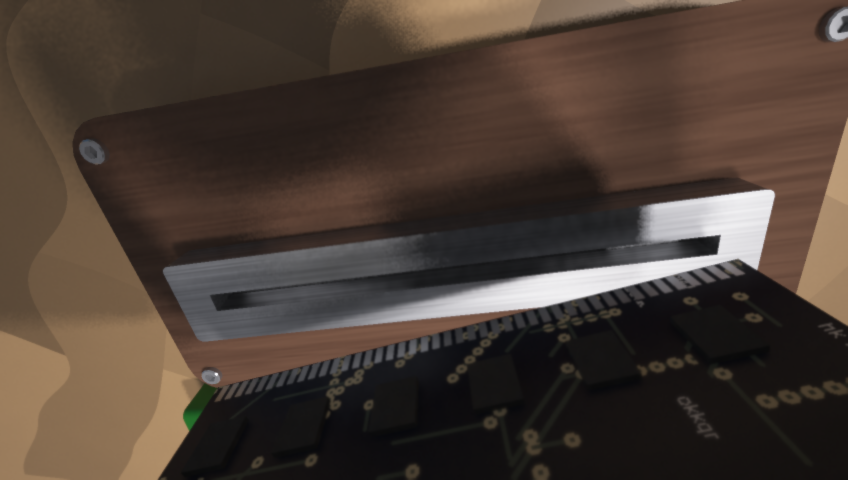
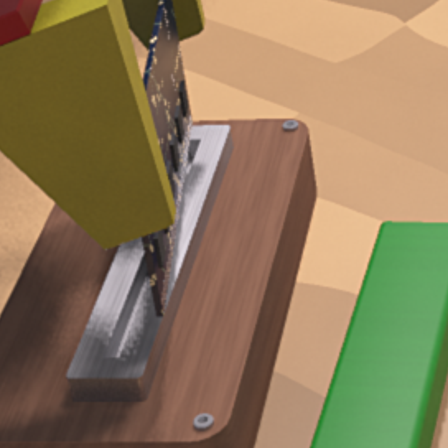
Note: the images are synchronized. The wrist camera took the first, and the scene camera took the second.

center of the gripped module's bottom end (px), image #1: (454, 331)
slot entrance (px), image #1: (447, 276)
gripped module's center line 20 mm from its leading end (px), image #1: (465, 436)
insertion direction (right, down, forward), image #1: [0.05, -0.42, 0.90]
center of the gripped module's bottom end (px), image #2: (176, 210)
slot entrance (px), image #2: (156, 237)
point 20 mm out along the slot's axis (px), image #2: (143, 171)
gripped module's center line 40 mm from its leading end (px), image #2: (151, 69)
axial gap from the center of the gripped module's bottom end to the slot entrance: 8.0 mm
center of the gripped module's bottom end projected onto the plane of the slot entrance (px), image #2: (181, 236)
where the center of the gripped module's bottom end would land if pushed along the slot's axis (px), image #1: (453, 304)
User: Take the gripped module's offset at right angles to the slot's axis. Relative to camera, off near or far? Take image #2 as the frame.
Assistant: Near
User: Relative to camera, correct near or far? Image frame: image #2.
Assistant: Far
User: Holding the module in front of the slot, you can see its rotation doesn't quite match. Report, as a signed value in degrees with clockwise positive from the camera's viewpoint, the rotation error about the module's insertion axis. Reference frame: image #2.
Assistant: -8 degrees
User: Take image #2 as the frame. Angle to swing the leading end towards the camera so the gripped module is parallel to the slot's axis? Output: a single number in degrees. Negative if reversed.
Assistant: -2
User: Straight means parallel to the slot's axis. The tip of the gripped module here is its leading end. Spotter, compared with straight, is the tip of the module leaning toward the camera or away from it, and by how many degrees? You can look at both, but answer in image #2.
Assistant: Toward the camera, 2°
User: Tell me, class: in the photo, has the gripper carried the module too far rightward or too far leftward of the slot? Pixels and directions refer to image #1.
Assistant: It has carried it too far rightward.
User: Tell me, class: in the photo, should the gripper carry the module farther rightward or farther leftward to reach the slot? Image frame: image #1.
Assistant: It should carry it farther leftward.
